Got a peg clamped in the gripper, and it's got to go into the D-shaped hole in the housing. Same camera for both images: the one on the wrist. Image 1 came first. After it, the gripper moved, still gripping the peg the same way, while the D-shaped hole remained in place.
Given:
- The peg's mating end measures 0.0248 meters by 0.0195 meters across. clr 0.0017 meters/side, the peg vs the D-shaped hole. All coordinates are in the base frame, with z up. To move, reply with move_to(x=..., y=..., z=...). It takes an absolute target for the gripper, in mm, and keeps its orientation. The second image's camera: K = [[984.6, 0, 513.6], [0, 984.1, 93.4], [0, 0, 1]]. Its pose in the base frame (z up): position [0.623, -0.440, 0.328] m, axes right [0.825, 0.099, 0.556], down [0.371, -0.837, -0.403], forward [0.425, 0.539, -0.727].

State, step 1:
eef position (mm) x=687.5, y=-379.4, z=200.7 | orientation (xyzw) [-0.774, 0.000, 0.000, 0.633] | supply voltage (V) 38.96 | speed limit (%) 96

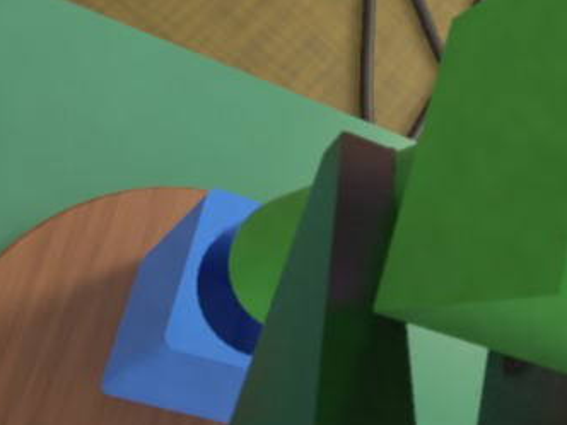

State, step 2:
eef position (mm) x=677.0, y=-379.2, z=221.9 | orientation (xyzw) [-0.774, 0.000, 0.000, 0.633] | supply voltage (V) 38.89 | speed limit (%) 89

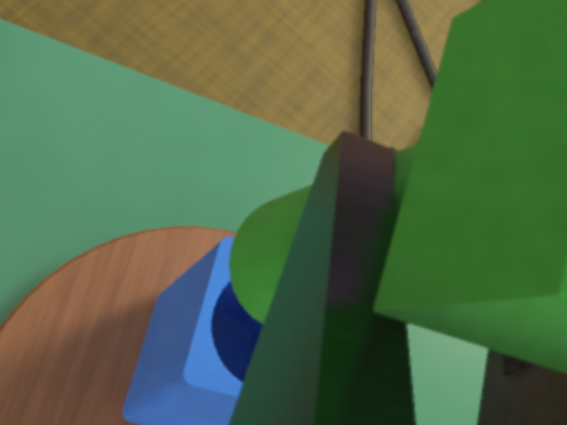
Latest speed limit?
89%

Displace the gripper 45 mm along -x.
move_to(x=632.0, y=-379.2, z=221.9)

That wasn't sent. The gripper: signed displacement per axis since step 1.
x=-10.5, y=0.2, z=21.2
